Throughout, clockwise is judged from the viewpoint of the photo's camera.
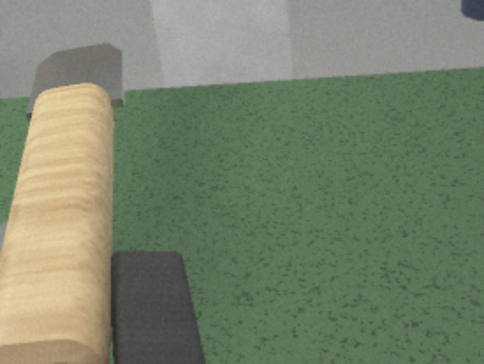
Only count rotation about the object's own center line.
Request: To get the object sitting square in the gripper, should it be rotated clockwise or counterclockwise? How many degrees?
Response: clockwise, 13 degrees
